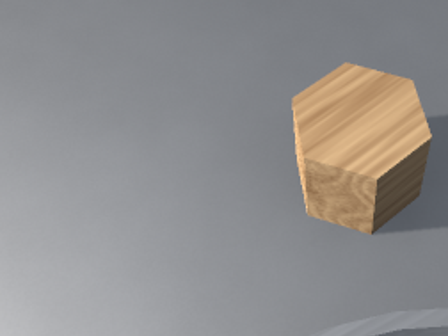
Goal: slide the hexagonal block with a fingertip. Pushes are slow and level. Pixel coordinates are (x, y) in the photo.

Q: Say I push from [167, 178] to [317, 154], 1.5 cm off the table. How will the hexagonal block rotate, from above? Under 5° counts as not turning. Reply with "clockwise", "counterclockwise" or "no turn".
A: no turn

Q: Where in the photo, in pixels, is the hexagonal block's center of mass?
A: [358, 149]

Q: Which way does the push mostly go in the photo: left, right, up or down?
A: right
